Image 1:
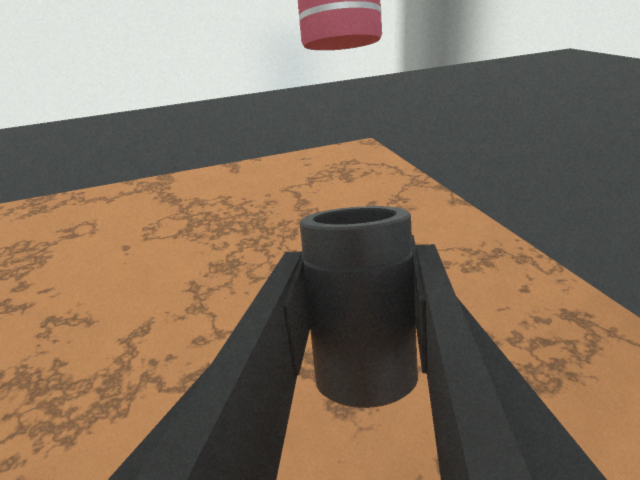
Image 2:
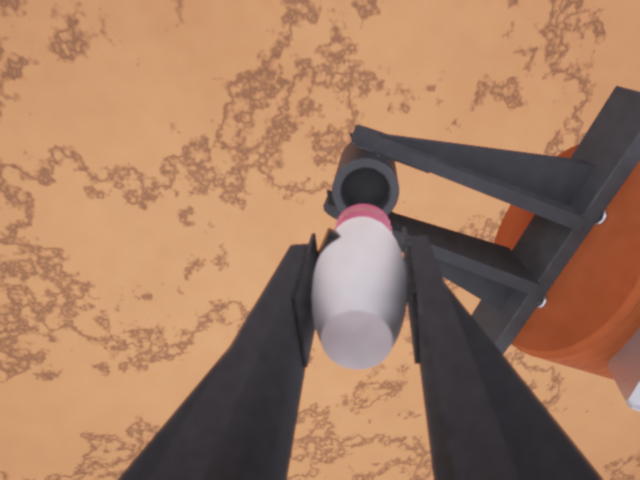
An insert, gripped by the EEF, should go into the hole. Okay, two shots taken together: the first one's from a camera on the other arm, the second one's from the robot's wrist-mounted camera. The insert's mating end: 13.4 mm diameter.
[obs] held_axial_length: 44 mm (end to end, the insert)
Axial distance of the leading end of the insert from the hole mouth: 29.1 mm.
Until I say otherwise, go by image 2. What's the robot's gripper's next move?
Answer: It's lined up and straight, so push it straight in.
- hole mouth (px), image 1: (354,215)
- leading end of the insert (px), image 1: (341,43)
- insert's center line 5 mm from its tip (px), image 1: (339,10)
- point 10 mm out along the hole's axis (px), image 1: (350,159)
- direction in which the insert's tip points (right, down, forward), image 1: [0.09, 0.97, 0.23]
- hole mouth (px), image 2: (365,192)
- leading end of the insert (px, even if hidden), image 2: (363,229)
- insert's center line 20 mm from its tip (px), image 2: (360,267)
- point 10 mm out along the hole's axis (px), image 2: (364,203)
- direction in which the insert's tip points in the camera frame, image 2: [0.10, -0.41, 0.91]
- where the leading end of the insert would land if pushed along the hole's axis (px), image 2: (365,192)
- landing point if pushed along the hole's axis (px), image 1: (354,215)

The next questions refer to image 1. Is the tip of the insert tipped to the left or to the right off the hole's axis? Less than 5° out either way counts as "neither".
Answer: neither
